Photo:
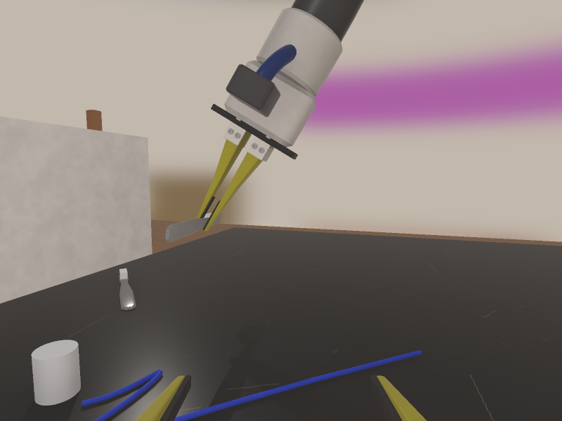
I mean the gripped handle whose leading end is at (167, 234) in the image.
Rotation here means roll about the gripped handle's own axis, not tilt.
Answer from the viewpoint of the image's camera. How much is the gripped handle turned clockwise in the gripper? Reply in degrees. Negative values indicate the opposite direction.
-24
